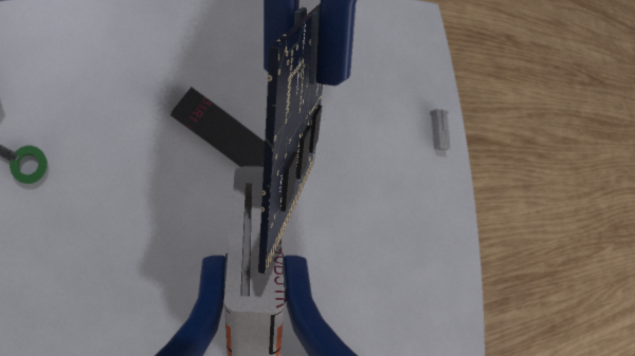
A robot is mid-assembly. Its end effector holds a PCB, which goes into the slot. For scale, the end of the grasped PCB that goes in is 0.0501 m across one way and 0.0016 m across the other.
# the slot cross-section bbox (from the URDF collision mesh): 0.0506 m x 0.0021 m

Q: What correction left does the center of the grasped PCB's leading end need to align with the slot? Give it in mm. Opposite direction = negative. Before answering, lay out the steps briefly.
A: Leading end at (290, 209), slot at (247, 230)
Gap along the axis ≈ 10.4 mm
Pushed straight in, it lands at (288, 241)
Its miss has a component of 41.5 px right
Scale that way ≈ 3.7 px/mm
Offset = 41.5 / 3.7 = 11.2 mm
Answer: 11.2
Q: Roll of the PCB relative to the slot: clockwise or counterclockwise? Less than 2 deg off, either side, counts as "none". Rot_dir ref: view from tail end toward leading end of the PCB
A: clockwise
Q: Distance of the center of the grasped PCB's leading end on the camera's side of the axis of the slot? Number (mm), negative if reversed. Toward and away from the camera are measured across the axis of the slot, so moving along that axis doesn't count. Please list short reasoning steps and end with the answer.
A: Leading end at (290, 209), slot at (247, 230)
Gap along the axis ≈ 10.4 mm
Pushed straight in, it lands at (288, 241)
Its miss has a component of 9.4 px closer to the camera
Scale that way ≈ 2.26 px/mm
Offset = 9.4 / 2.26 = 4.2 mm
Answer: 4.2
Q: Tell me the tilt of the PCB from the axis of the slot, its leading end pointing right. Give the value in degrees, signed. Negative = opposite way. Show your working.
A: Leading end at (290, 209)
30 mm back along its center line: (300, 100)
If it were straight, that would be at (297, 98)
The difference has a component of 3.5 px right
At about 4.56 px/mm, that's 3.5 / 4.56 = 0.8 mm
Its tail end leans asin(0.8 / 30) = 2° that way, so its leading end points left
Answer: -2
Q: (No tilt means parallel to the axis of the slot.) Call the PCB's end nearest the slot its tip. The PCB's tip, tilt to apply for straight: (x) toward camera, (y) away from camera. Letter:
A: x
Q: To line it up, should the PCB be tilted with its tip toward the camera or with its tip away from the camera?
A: Tilt it 2° with its tip toward the camera.
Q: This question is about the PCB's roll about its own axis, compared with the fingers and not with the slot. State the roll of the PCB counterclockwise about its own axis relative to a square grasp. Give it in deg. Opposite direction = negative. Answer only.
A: 1
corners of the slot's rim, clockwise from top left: (245, 183), (252, 183), (249, 296), (240, 295)
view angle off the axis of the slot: 53 deg
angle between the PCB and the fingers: 3 deg
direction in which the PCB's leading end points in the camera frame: [-0.02, 0.71, 0.70]
